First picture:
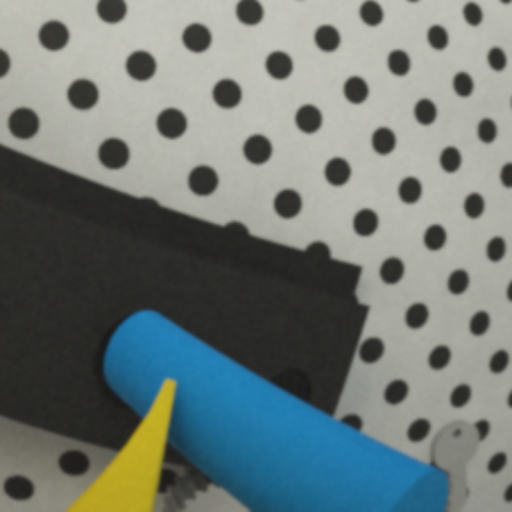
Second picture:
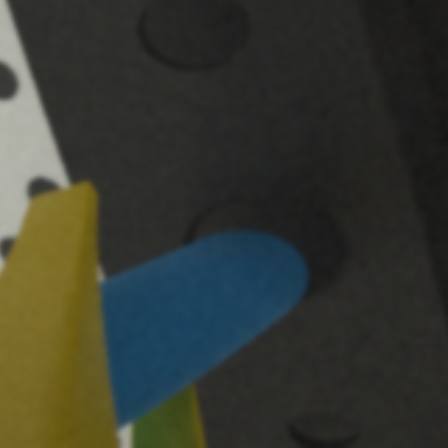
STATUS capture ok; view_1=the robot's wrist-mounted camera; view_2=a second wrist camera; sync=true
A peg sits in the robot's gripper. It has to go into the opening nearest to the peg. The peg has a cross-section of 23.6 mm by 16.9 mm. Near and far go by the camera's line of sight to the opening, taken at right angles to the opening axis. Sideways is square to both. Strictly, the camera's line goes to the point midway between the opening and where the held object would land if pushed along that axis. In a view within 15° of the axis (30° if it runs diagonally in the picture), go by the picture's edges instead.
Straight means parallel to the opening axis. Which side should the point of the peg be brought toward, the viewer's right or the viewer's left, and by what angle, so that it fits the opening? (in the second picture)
The viewer's left, 12°

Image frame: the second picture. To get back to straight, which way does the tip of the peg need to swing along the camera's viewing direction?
Toward the camera

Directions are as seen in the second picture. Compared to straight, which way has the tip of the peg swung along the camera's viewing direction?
Away from the camera

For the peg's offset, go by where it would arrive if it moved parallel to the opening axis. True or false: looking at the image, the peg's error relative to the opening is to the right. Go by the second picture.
False

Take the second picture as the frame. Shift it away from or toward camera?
Toward

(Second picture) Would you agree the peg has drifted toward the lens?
No

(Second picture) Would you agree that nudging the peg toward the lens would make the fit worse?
No
